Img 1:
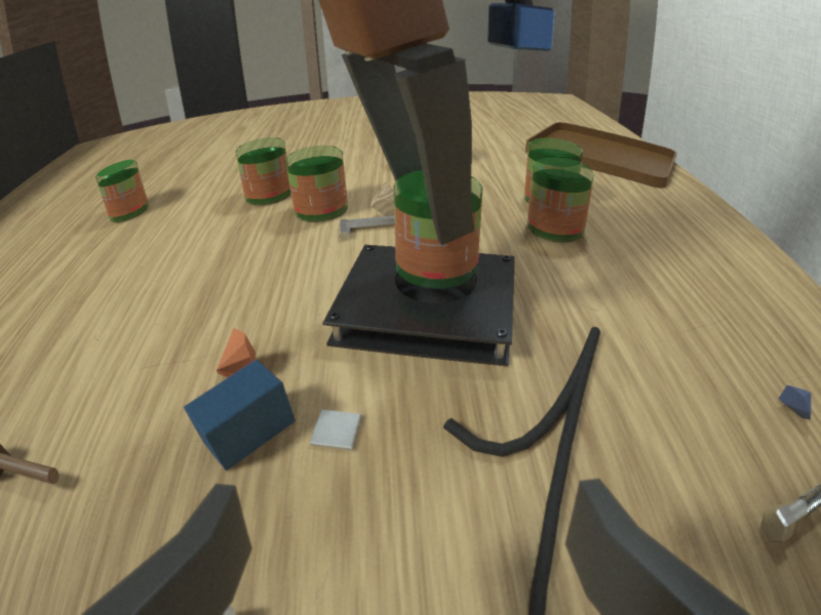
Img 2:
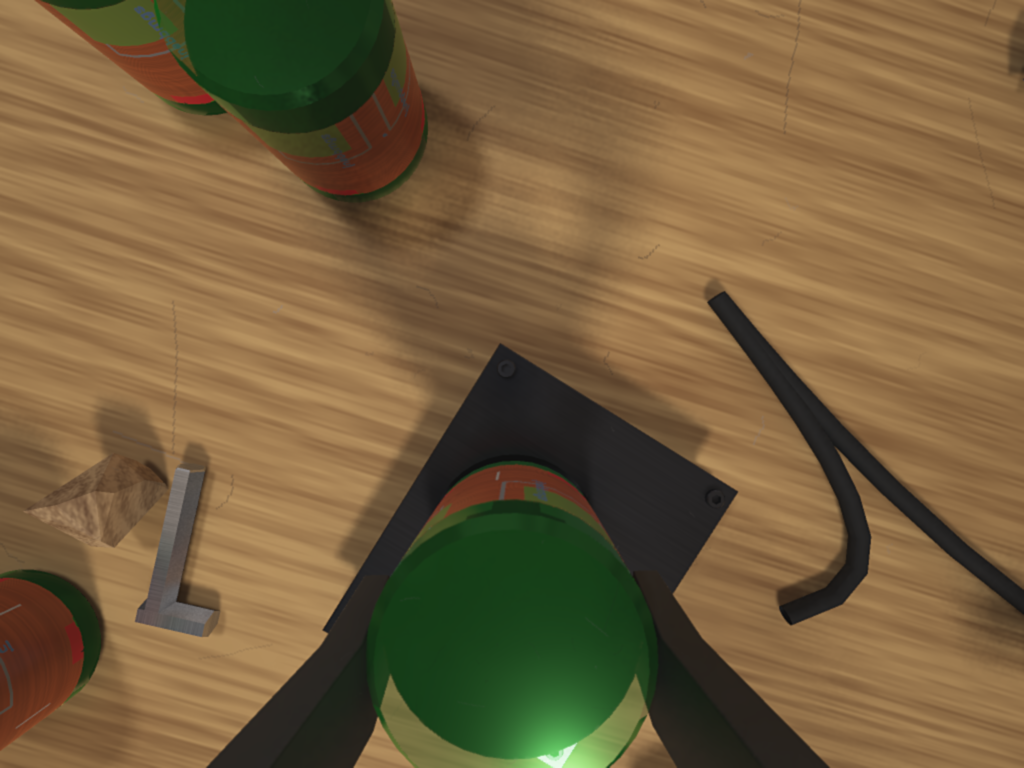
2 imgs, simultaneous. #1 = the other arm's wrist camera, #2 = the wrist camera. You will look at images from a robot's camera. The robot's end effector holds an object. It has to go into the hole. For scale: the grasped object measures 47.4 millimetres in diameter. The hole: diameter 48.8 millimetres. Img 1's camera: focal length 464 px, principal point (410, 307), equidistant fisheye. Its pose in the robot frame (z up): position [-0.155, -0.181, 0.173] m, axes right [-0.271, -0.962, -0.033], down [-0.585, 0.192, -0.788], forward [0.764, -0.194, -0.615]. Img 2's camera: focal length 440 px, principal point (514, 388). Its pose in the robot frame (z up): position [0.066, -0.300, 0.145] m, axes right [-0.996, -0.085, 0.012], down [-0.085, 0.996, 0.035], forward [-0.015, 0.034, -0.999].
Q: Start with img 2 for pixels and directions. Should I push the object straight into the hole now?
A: Yes. It's lined up and straight, so guide it straight in.

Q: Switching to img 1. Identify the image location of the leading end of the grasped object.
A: (436, 268)

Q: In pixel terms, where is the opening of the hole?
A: (436, 278)

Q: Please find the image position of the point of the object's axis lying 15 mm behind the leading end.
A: (437, 245)

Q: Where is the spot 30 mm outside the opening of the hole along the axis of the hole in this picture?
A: (435, 233)

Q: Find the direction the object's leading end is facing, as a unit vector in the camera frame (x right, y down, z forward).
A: [0.01, 0.81, 0.59]

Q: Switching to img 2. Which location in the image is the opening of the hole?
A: (513, 536)

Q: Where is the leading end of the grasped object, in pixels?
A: (514, 544)

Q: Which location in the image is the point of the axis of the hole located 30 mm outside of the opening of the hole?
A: (515, 586)

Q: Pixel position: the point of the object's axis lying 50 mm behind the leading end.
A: (511, 654)

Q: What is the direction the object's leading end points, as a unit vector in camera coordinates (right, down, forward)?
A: [0.01, -0.01, 1.00]

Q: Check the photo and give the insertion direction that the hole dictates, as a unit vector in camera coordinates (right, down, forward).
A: [-0.01, -0.04, 1.00]

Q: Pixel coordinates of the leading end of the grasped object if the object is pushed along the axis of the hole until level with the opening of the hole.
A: (514, 535)

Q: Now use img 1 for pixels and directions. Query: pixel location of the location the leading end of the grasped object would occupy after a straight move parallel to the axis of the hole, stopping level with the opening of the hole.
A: (436, 278)

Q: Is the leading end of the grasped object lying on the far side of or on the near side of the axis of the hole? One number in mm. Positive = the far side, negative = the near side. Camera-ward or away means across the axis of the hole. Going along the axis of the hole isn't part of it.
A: +0.1

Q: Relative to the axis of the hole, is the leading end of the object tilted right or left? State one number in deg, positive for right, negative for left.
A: -1
